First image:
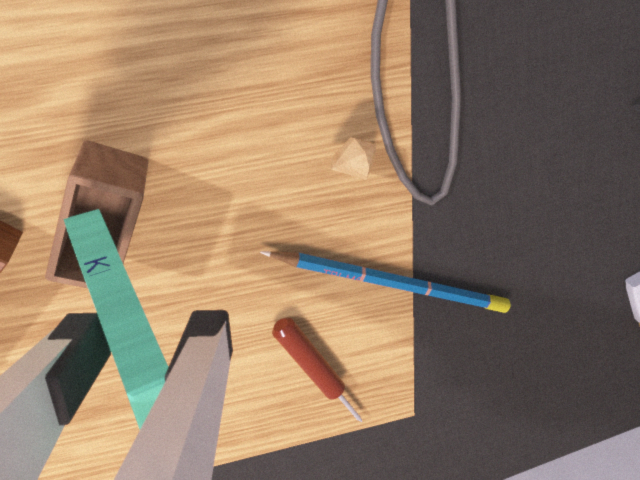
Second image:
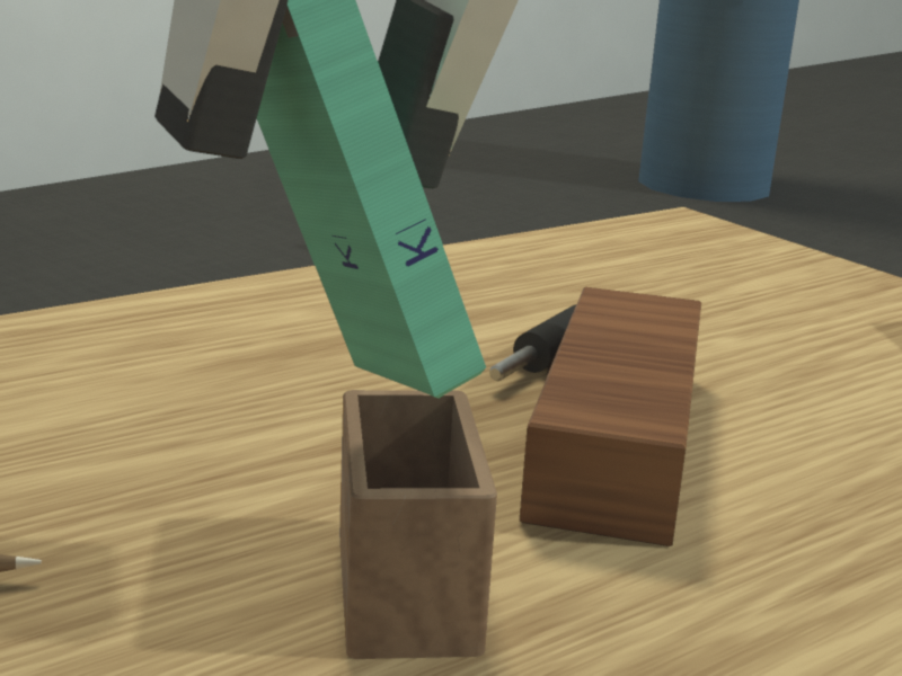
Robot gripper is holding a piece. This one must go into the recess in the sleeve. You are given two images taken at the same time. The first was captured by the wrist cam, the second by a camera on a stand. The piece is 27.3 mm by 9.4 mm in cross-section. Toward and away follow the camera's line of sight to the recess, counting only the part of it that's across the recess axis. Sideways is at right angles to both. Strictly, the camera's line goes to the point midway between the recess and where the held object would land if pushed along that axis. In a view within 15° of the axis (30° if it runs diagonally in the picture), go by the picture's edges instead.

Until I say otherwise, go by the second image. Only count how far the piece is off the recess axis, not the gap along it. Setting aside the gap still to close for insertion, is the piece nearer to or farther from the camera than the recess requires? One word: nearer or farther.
nearer
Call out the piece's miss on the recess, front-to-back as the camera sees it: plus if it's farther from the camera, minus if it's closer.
-5.8 mm
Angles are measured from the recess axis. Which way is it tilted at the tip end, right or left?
right
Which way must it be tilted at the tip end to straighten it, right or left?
left
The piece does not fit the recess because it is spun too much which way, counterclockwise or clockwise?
counterclockwise
